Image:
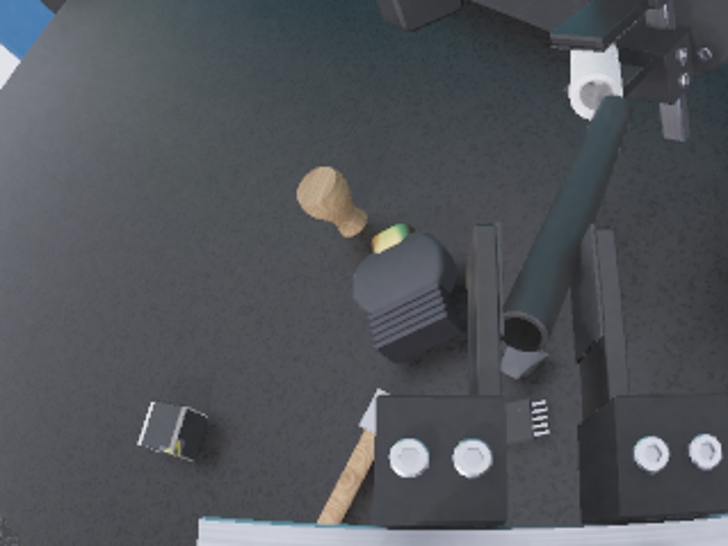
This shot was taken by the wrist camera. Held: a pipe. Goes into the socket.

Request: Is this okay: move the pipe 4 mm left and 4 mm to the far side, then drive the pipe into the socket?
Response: No. Tilt the pipe's rear end 12.6 deg right and 4.1 deg to the far side, pivoting on its tip. Then make that move, and push it straight in.
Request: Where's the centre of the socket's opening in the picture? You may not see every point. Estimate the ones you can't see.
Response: (596, 97)
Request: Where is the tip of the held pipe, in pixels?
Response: (614, 110)
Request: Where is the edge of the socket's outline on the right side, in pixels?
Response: (613, 96)
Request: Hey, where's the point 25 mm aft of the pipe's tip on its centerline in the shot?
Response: (591, 168)
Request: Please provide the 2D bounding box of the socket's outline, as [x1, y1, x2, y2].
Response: [579, 82, 613, 112]
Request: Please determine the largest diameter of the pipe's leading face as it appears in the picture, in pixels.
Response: 36 px
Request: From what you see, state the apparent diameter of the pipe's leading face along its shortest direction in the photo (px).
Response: 31 px
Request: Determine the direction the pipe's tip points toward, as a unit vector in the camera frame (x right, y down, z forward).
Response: [0.39, -0.67, 0.63]
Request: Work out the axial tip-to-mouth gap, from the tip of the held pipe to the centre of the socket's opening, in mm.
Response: 13 mm
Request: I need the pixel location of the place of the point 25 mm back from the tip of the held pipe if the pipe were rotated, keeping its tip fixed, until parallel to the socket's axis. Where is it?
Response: (620, 176)
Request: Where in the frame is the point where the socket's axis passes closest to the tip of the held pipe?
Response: (598, 125)
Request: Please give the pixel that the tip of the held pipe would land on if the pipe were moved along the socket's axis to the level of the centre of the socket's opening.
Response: (612, 84)
